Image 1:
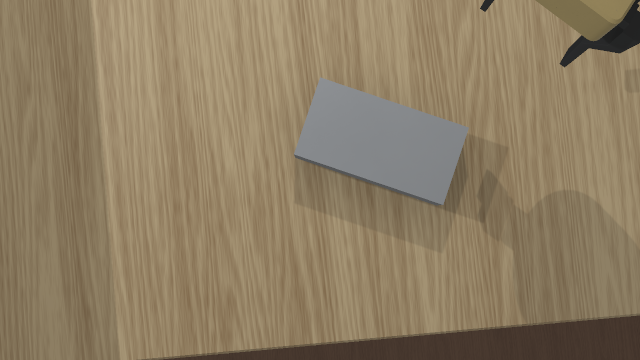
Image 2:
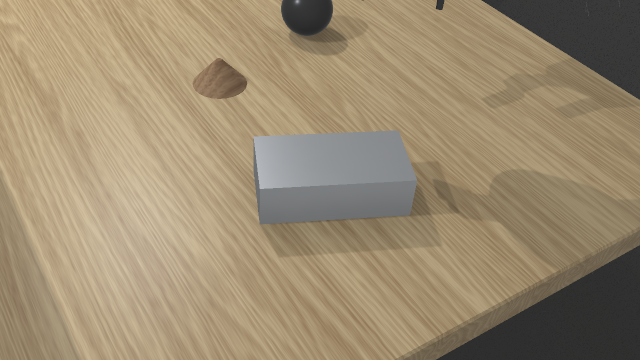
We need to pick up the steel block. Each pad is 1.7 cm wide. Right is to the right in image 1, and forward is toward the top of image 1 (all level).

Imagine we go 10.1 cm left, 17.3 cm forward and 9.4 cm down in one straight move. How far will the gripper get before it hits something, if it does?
All the way
